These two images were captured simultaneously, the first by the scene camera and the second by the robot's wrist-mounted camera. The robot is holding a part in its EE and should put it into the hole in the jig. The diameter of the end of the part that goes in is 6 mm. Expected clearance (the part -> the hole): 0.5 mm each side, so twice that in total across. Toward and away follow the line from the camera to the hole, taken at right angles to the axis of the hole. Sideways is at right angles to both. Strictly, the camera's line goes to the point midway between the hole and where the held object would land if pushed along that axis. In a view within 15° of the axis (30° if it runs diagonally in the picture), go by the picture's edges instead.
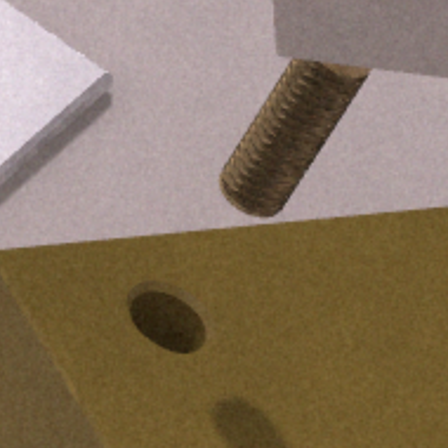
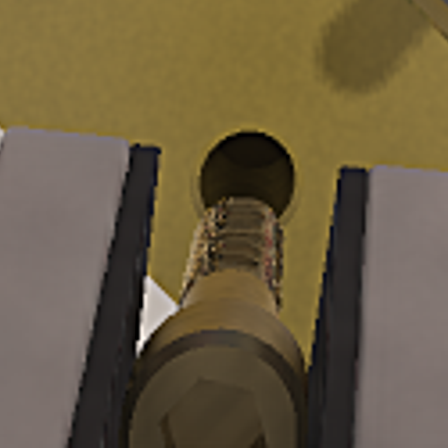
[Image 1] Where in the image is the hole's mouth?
[171, 317]
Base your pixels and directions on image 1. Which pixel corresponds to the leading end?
[249, 193]
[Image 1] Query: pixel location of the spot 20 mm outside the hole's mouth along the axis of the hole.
[274, 154]
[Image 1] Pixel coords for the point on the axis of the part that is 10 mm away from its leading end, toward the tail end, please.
[303, 109]
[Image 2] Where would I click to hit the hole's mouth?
[247, 183]
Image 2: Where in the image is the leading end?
[238, 242]
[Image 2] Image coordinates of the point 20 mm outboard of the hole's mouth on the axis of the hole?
[236, 261]
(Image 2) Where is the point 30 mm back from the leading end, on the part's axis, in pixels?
[217, 405]
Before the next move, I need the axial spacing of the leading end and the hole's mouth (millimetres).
15.3 mm
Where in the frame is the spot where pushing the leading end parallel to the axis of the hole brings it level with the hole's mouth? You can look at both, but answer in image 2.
[246, 183]
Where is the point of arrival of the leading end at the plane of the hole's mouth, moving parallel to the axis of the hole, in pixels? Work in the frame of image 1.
[171, 317]
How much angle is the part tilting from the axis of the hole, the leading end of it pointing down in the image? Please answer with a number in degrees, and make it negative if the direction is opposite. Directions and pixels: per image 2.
0
